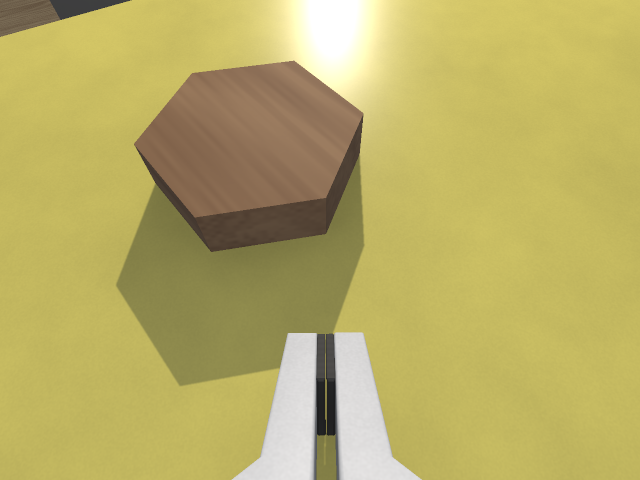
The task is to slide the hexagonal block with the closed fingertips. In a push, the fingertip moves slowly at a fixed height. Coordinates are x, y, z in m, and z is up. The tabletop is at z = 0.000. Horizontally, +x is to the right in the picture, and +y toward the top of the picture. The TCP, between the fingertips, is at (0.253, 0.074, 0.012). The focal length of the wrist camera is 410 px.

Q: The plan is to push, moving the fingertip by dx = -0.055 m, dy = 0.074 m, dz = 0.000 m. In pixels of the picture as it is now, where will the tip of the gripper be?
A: (174, 158)

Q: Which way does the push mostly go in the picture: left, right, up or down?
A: up

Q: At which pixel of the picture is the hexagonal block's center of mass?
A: (255, 149)

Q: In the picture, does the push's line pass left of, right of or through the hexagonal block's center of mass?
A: Left of it

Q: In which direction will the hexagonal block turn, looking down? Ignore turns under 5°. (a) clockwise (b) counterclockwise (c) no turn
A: a

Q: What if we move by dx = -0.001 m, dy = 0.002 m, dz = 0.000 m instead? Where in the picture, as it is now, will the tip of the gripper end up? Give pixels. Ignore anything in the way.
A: (323, 353)

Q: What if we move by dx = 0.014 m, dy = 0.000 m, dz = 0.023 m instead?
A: (385, 331)

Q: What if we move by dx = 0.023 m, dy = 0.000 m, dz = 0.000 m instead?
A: (409, 359)

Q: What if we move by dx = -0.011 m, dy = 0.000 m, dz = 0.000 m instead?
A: (284, 359)

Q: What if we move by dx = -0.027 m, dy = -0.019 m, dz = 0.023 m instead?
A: (189, 424)
